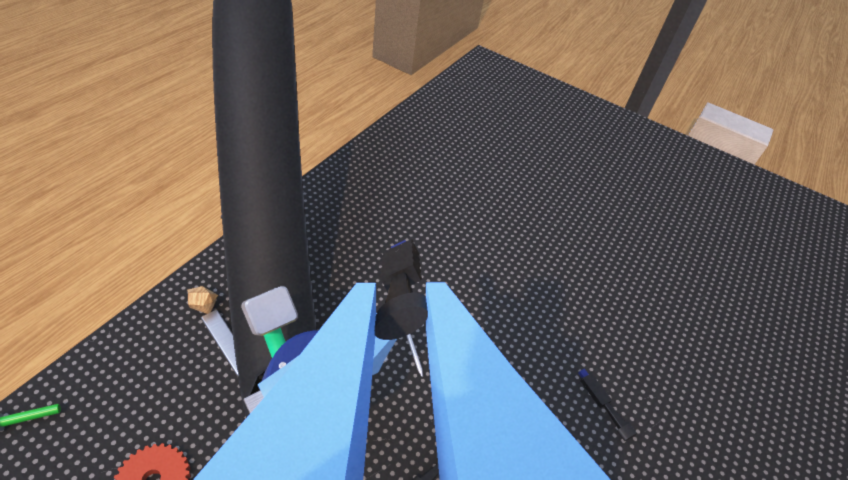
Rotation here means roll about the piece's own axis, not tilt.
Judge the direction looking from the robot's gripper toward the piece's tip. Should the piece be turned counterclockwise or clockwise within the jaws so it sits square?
Clockwise

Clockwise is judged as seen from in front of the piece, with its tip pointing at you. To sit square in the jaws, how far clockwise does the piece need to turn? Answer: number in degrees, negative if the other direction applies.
-25
